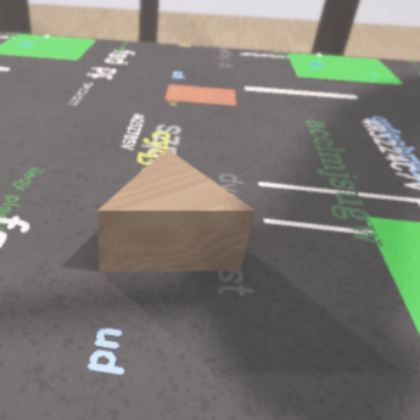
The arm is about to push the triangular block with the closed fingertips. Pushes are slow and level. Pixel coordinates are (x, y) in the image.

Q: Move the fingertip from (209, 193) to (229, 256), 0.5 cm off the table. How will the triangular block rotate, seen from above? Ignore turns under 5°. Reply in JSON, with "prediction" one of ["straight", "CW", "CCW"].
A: {"prediction": "CW"}
